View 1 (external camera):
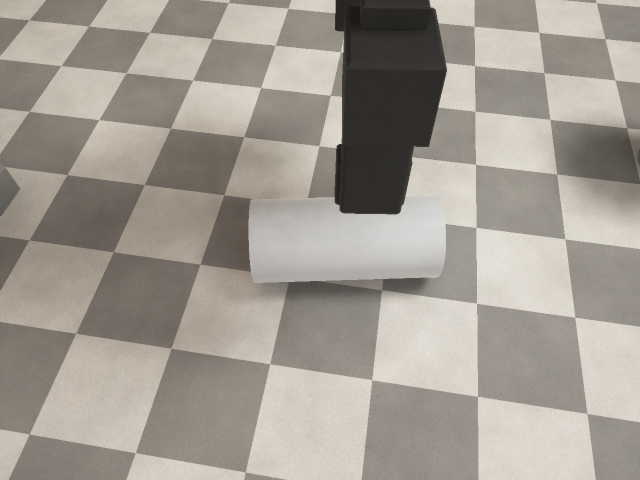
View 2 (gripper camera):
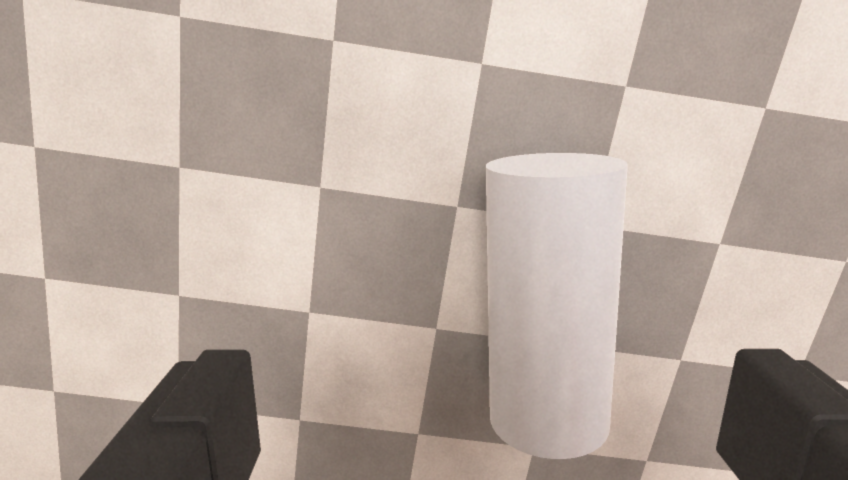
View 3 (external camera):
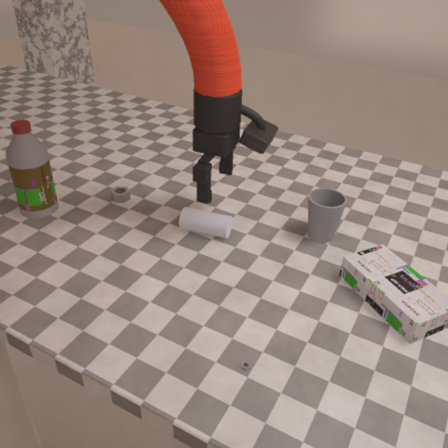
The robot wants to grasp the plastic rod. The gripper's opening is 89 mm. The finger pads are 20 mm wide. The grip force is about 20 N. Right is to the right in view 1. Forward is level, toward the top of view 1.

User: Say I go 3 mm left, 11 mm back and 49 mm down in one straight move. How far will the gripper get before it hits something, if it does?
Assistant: All the way
